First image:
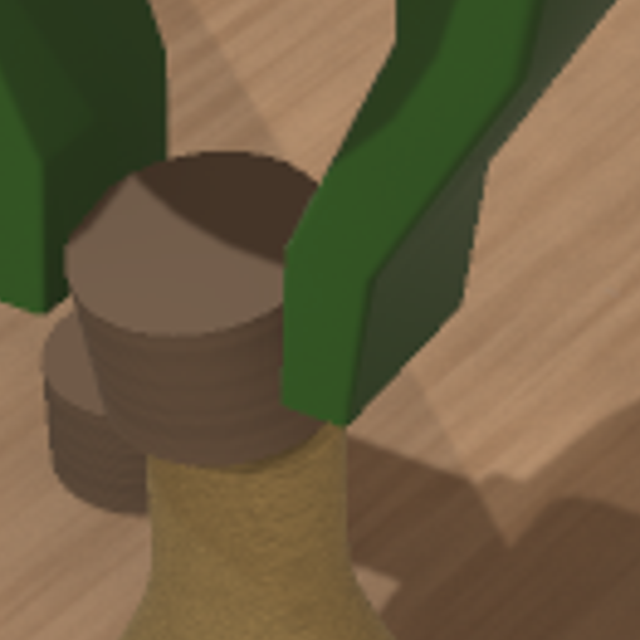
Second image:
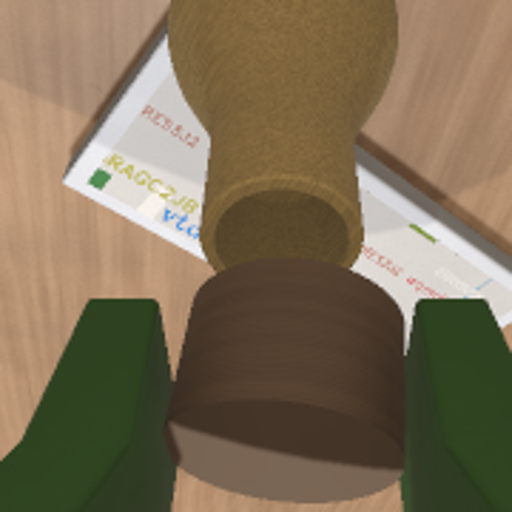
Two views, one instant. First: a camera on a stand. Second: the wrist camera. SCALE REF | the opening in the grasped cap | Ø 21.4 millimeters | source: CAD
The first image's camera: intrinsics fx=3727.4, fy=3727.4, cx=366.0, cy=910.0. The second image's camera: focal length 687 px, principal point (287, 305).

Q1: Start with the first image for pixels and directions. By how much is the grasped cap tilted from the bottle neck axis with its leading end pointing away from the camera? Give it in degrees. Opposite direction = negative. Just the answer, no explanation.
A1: 2

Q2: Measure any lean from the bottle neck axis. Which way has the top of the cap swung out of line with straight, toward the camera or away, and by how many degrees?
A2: Toward the camera, 2°

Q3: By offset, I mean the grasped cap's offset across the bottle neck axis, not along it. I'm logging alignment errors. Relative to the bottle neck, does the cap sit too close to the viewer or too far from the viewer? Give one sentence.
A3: It sits too close to the viewer.

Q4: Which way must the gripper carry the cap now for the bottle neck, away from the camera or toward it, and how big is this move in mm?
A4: Away from the camera, 5 mm.

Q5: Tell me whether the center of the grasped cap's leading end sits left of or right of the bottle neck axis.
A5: Left

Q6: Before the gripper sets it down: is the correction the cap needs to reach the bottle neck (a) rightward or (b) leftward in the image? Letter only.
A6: a
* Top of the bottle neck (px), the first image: (244, 408)
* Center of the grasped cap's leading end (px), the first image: (231, 375)
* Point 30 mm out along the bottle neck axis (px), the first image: (233, 160)
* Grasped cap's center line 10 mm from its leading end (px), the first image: (212, 296)
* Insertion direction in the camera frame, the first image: [0.01, 0.66, 0.75]
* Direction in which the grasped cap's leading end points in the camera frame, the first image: [0.15, 0.62, 0.77]
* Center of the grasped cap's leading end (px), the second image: (297, 325)
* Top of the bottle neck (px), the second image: (281, 242)
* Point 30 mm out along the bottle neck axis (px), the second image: (279, 465)
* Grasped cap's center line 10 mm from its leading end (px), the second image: (288, 400)
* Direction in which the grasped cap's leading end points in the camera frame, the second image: [0.10, -0.80, 0.59]
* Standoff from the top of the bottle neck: 9 mm
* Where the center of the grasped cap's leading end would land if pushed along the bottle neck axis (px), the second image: (296, 271)
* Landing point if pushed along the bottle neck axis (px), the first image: (234, 444)

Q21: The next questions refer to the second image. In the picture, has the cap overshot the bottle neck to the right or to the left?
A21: It has overshot to the right.

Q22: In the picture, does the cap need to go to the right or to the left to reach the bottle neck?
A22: It needs to go to the left.
